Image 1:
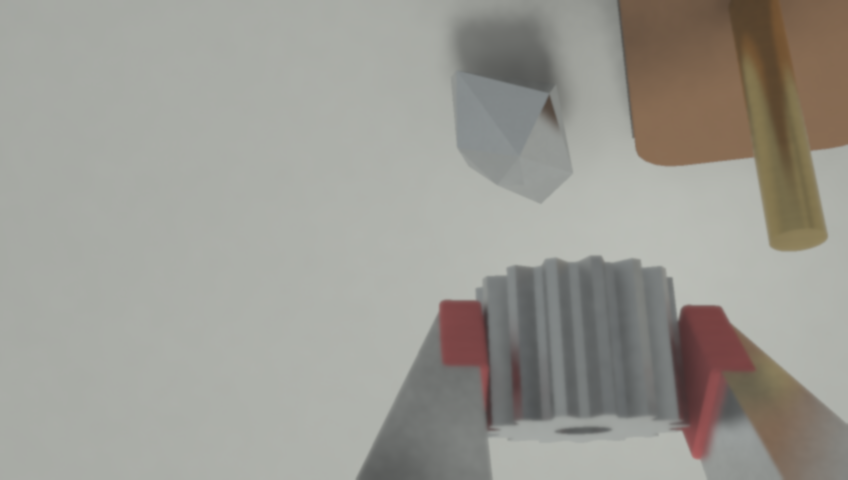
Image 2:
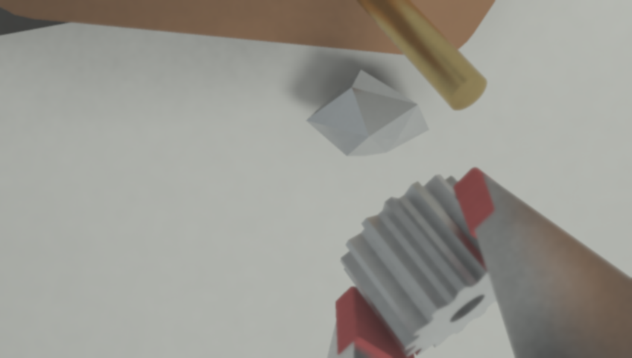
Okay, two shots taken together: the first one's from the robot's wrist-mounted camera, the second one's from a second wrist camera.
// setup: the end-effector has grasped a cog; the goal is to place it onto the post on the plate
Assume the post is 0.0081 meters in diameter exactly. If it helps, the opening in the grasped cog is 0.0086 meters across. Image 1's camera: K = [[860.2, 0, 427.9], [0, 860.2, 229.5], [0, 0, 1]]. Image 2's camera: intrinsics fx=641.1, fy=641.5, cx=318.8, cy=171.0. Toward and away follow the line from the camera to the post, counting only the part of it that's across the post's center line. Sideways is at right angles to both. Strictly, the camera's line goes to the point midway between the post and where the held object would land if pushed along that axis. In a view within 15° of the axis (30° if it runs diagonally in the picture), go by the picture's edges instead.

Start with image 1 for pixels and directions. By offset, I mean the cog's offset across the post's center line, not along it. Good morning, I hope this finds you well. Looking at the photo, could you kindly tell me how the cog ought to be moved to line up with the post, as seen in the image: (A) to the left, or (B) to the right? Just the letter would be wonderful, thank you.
B
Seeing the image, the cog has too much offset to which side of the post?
The left
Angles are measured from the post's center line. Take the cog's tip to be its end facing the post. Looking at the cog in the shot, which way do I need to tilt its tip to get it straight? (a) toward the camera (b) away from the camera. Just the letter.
b
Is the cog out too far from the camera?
Yes
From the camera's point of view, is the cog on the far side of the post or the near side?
The far side
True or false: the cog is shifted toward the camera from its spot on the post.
False
